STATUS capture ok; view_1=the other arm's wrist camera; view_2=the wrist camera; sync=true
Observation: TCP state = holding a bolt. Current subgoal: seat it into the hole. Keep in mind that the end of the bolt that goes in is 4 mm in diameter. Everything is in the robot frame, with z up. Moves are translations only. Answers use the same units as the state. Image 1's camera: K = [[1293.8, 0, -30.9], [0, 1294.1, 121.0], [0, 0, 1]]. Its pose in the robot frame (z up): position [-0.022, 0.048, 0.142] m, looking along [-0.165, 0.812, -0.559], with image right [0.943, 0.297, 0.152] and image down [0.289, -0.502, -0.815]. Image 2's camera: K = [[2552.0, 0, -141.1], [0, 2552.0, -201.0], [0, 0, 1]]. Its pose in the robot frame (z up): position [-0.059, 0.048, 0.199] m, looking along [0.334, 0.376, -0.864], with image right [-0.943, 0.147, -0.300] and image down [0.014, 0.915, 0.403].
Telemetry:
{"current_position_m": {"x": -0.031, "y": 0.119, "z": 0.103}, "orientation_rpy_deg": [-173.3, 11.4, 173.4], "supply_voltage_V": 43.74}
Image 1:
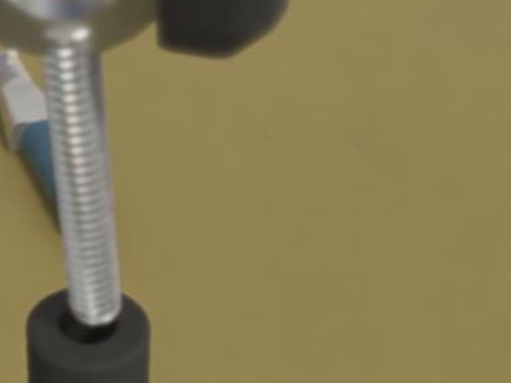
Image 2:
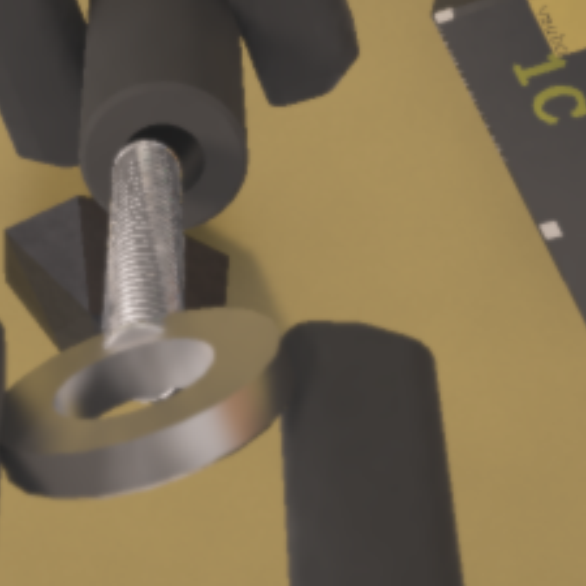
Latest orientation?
[-173.3, 11.4, 173.4]
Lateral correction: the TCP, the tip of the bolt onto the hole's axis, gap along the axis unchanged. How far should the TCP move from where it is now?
{"x": -0.001, "y": 0.001, "z": 0.000}
